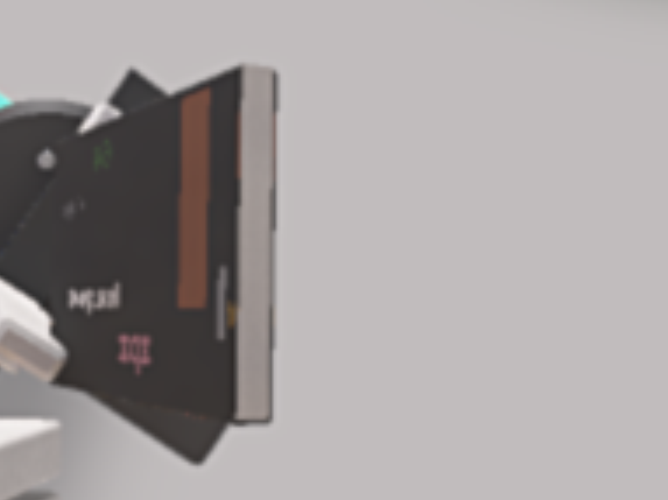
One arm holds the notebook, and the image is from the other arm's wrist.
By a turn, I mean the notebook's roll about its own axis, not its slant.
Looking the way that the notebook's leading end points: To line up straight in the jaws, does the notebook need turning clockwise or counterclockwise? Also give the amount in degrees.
30.8 deg counterclockwise

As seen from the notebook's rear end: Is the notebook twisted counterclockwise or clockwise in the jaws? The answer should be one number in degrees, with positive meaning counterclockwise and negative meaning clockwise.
-30.8

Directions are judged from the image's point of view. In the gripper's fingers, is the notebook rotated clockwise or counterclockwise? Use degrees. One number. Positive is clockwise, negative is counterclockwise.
-30.8
